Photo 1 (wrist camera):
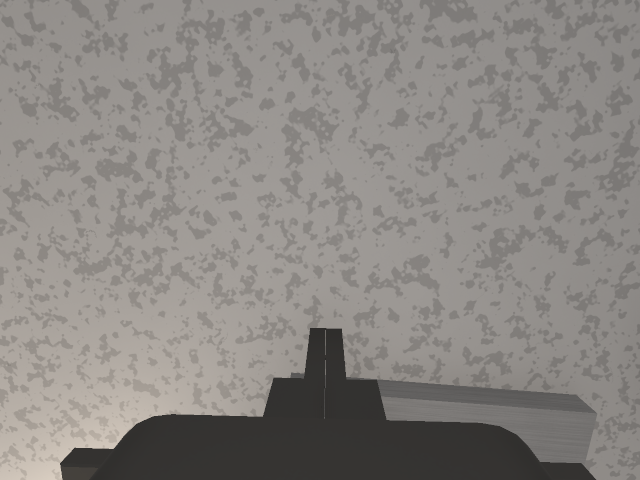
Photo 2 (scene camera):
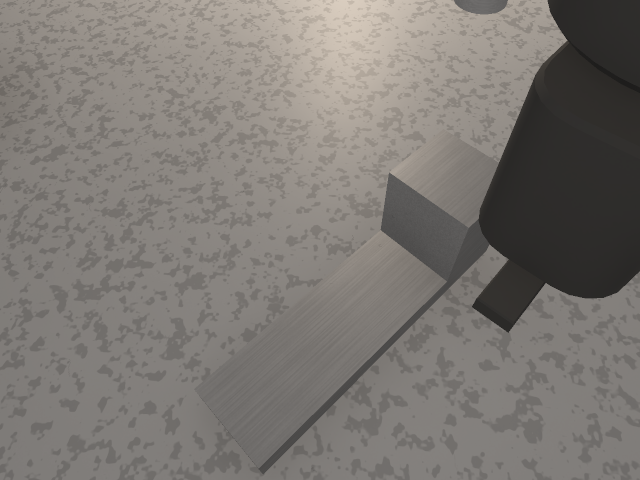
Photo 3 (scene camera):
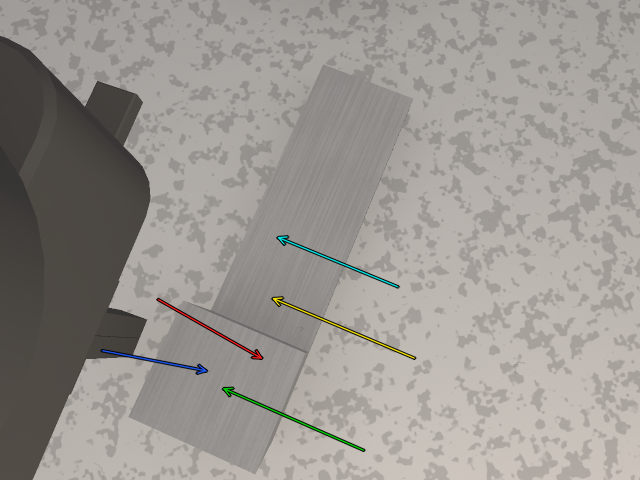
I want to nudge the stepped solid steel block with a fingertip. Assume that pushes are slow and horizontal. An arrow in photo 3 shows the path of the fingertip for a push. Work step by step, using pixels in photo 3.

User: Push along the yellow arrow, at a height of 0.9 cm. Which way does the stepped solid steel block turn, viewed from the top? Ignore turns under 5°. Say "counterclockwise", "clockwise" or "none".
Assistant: Center of mass: [272, 296]
Path: [414, 358] to [273, 298]
The line of the push goes through the center of mass.
That leaves almost no lever to turn it.
Answer: none
